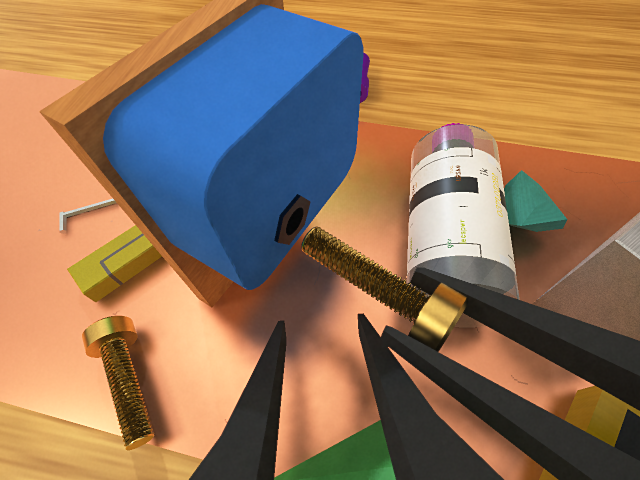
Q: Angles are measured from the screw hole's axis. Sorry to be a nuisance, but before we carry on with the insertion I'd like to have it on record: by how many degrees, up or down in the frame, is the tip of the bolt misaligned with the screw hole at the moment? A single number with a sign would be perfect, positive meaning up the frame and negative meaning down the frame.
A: +4°
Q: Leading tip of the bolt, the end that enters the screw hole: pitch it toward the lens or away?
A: Toward the lens
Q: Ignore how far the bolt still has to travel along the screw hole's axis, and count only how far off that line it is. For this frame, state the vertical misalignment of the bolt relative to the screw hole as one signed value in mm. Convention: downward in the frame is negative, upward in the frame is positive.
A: -3 mm
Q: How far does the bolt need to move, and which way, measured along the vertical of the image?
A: 3 mm toward the top
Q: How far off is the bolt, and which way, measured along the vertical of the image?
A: 3 mm toward the bottom
